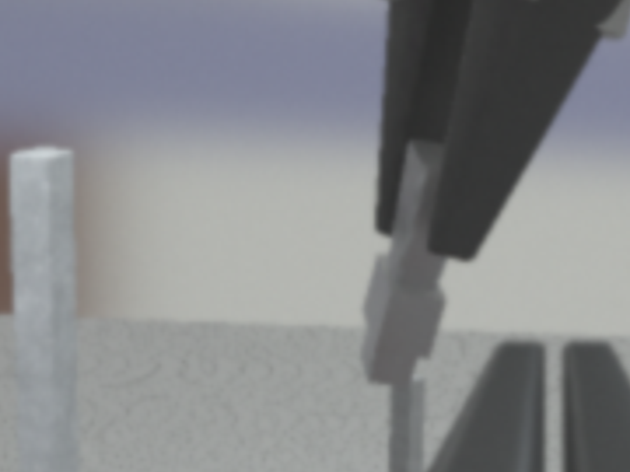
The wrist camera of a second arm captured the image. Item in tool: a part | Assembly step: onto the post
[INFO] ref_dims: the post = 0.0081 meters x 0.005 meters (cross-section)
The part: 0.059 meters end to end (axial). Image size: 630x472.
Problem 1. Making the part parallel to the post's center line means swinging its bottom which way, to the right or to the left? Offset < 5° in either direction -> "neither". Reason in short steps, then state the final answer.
Bottom at [384, 370]
50 mm back along its center line: [435, 192]
If it were straight, that would be at [390, 176]
The difference has a component of 44.9 px to the right
At about 4.13 px/mm, that's 44.9 / 4.13 = 10.9 mm
Its rear end leans asin(10.9 / 50) = 13° that way, so its bottom points to the left
So: Right
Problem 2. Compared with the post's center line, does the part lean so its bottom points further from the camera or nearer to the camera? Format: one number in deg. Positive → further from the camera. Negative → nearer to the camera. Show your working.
If it were straight, the part would be seen about 74° from end-on
It's seen about 62° from end-on
Its rear end leans 74 - 62 = 12° nearer to the camera, so its bottom points further from the camera
So: 12
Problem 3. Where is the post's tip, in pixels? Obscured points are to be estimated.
[408, 375]
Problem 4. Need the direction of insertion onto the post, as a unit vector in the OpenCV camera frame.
[-0.05, 0.98, 0.17]
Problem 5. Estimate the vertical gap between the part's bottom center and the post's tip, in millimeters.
2.7 mm
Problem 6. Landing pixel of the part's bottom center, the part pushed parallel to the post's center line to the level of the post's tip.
[384, 380]
